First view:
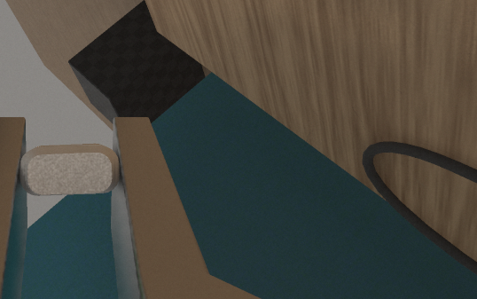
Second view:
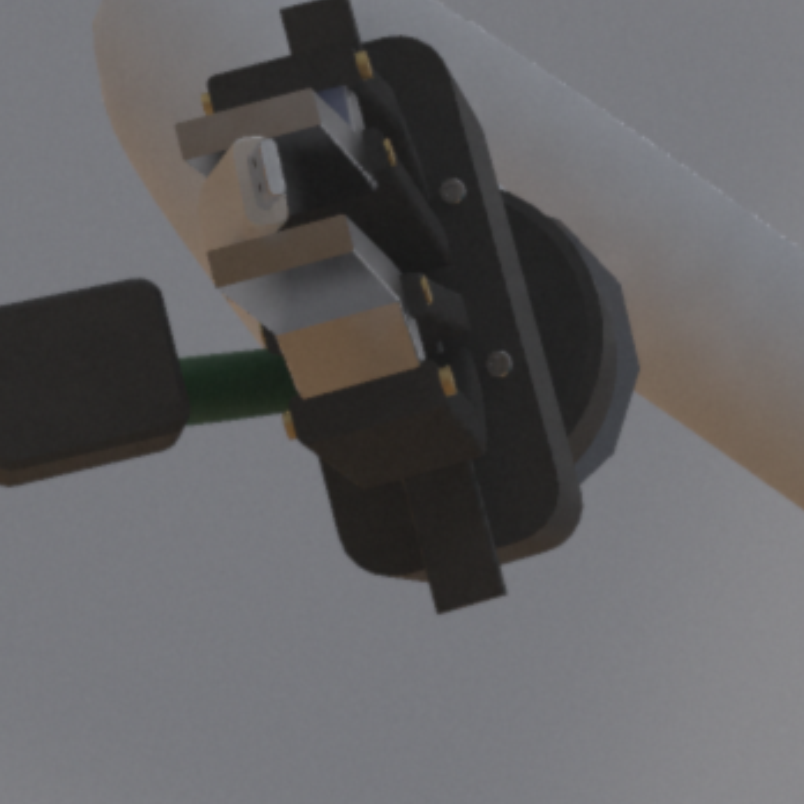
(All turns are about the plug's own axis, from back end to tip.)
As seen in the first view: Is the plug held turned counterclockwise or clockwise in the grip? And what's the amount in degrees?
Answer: counterclockwise, 2 degrees
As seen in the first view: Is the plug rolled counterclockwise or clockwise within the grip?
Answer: counterclockwise
